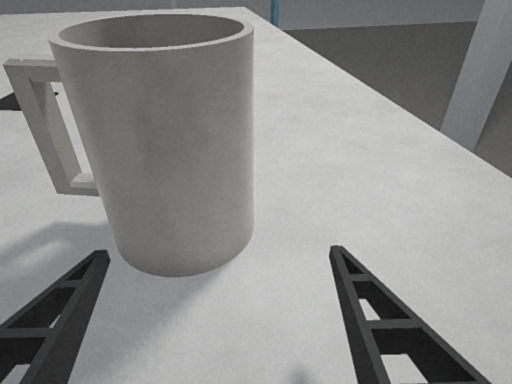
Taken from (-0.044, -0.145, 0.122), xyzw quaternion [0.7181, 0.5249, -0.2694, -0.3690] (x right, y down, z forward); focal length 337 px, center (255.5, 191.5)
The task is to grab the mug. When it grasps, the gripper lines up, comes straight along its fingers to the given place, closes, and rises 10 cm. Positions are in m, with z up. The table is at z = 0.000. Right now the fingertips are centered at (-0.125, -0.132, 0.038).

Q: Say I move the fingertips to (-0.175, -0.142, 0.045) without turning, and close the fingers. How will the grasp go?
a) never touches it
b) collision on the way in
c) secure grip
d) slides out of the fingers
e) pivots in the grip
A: c
